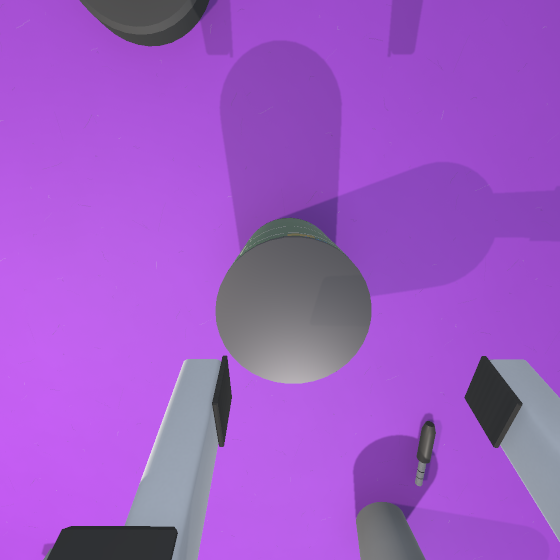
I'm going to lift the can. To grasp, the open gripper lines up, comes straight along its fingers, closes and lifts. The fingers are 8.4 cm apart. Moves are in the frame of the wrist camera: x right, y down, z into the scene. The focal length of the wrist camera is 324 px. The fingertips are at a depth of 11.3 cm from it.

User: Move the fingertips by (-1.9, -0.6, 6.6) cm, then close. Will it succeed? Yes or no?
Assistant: Yes

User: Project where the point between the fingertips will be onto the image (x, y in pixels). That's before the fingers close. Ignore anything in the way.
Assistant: (290, 331)

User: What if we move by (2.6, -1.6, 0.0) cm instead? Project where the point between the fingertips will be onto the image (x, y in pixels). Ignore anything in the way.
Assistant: (426, 330)

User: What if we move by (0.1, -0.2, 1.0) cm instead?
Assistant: (347, 364)

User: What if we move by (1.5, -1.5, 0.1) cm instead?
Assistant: (393, 332)

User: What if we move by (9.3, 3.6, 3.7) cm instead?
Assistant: (532, 430)
